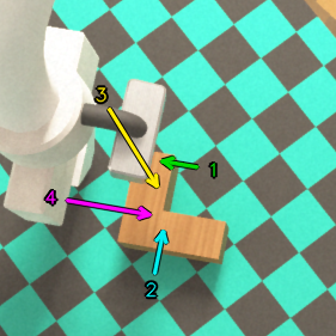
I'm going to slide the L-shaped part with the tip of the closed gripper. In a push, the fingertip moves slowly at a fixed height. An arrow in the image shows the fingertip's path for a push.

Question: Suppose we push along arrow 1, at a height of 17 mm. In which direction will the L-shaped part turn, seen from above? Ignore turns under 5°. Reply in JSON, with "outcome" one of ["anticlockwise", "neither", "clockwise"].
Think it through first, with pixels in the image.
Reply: The push goes from (196, 167) to (162, 161).
In the image, it goes mostly left.
The center of mass is at (166, 216).
The push's line passes above the center of mass.
Pushing left, above the center of mass, turns it counterclockwise.
Answer: {"outcome": "anticlockwise"}
